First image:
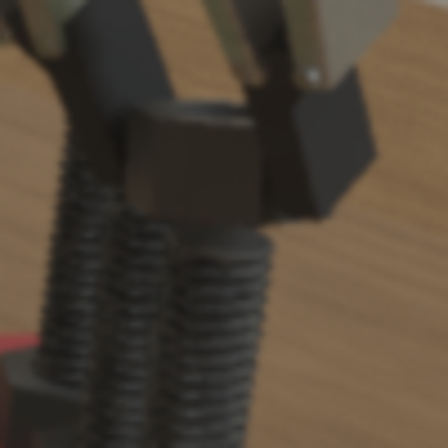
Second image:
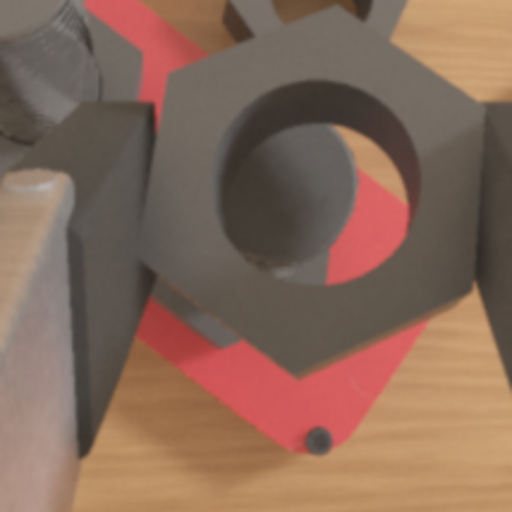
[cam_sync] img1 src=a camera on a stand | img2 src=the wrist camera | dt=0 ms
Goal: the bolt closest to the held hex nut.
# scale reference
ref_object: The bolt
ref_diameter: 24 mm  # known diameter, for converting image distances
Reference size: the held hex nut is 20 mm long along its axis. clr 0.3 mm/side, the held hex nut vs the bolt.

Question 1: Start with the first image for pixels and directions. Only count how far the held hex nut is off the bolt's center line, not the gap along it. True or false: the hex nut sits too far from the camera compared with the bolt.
False
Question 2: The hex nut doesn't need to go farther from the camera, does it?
Yes, it does.
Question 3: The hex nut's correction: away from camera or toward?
Away from the camera.
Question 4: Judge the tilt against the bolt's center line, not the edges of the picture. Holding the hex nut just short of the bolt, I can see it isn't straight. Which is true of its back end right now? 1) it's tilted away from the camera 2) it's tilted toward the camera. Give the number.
1
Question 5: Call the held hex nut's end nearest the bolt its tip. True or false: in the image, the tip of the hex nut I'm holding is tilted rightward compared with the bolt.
True
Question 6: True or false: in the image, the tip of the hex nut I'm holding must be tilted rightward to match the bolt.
False
